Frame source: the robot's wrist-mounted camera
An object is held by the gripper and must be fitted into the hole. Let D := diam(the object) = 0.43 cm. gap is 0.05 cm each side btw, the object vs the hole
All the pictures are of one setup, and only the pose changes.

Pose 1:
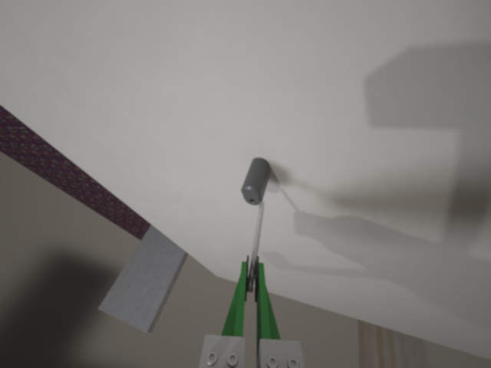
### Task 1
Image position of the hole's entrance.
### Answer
[252, 201]
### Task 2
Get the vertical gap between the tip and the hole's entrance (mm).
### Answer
1.3

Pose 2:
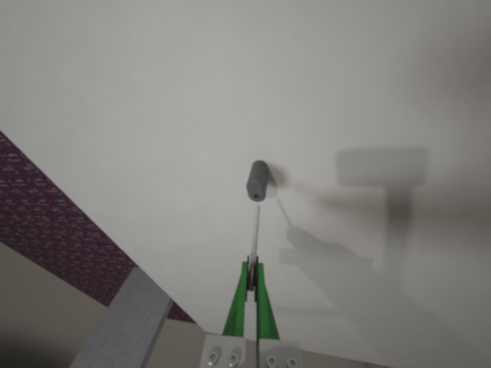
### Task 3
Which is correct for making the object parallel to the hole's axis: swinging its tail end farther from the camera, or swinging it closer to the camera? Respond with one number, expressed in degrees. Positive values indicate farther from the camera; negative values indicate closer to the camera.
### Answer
-6
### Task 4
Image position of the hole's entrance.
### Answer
[256, 196]
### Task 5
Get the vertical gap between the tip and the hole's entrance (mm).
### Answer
15.7

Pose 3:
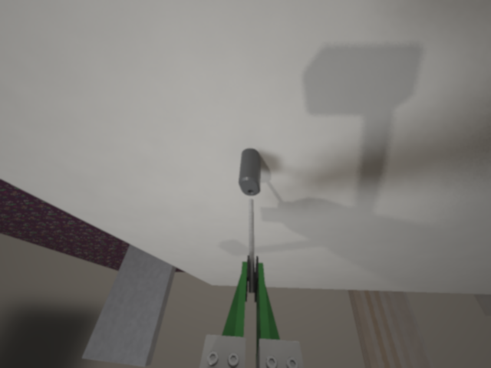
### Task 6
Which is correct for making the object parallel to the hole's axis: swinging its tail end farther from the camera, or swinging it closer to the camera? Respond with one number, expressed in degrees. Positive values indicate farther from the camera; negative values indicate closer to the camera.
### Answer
-5
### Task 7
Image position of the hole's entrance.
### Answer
[250, 191]
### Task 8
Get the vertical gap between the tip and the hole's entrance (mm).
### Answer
10.5

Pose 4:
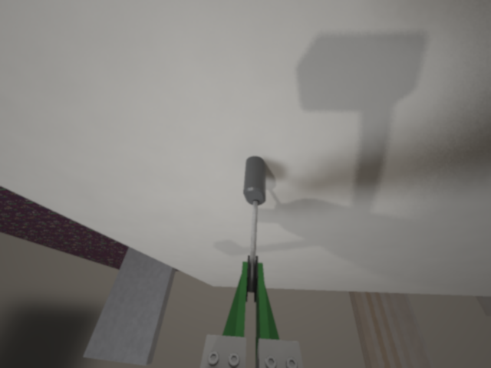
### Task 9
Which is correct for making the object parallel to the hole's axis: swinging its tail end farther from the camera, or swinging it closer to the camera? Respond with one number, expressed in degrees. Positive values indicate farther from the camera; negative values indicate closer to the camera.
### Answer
-1
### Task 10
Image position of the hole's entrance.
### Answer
[256, 201]
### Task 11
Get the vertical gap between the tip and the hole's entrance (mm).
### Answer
0.2

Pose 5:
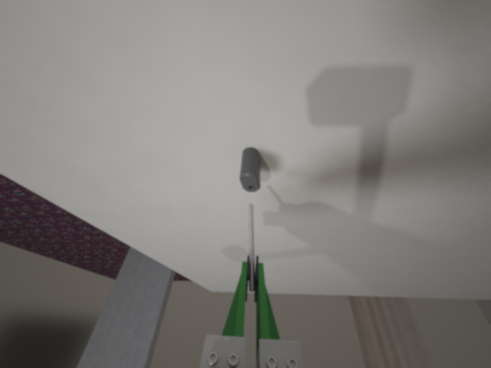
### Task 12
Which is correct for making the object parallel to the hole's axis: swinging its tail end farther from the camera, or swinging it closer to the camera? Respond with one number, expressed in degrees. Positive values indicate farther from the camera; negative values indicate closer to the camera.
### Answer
3
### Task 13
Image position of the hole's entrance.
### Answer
[251, 187]
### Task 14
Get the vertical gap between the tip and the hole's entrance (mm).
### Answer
17.8

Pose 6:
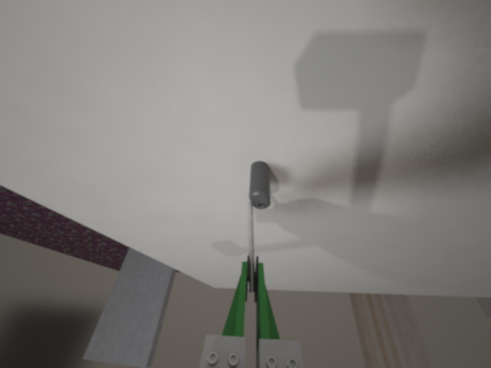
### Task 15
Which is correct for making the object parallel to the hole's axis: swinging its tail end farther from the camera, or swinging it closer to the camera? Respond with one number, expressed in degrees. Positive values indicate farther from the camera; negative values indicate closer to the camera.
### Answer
0
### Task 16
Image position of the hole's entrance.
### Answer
[261, 205]
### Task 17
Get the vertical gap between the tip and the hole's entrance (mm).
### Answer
0.3

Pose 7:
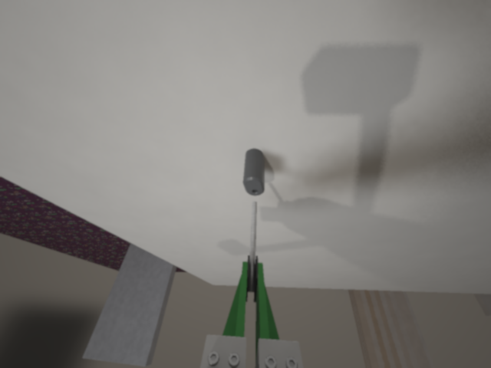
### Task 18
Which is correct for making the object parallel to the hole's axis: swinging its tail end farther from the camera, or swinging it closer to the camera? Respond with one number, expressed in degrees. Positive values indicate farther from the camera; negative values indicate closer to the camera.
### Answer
0
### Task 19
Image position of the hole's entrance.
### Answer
[255, 191]
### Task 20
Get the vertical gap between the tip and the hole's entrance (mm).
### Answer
11.3
